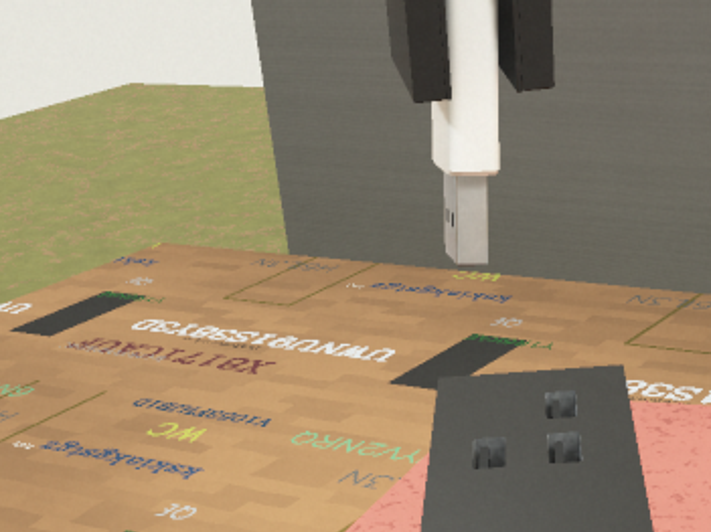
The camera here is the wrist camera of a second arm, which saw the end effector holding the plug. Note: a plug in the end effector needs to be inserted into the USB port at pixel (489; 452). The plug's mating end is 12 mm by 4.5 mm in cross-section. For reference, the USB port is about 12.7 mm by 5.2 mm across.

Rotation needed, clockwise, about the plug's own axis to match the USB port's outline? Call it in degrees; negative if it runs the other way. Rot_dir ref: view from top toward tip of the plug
10
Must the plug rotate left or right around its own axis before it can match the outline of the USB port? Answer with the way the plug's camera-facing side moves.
Left
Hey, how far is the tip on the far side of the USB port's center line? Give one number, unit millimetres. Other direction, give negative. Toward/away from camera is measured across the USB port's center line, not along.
-6.5
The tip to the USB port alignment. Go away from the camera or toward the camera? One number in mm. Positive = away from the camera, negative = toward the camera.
6.5
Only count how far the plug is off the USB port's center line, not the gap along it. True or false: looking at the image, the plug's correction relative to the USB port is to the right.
True
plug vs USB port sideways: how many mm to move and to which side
0.8 mm, right
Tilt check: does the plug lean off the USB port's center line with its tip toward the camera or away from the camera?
Toward
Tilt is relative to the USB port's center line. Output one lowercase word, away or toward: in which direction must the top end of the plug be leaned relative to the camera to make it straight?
toward
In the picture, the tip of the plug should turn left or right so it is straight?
right
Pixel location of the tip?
(466, 259)
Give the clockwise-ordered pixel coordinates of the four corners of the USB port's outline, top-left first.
(473, 439), (505, 436), (505, 466), (471, 469)
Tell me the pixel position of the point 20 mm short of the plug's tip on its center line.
(464, 106)
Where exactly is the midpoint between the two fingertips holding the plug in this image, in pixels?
(470, 73)
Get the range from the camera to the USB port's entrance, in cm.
24.8 cm
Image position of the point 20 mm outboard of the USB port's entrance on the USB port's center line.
(478, 326)
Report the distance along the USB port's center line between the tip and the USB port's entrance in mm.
31.7 mm
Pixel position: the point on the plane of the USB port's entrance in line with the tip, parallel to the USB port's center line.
(485, 468)
